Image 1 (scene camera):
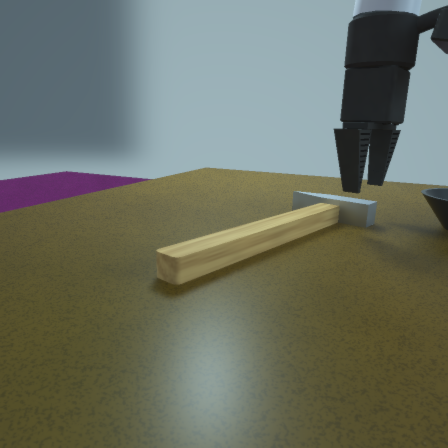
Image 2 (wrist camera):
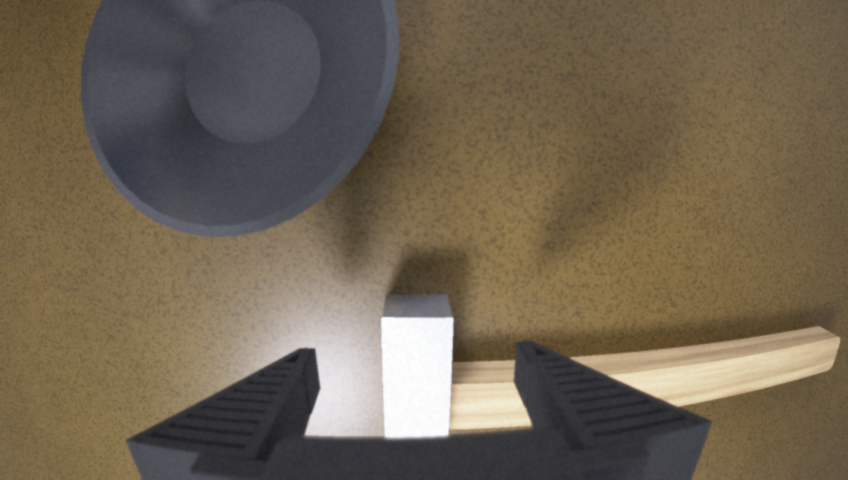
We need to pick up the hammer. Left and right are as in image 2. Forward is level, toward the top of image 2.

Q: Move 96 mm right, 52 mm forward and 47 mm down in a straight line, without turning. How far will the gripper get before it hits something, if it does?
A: About 34 mm
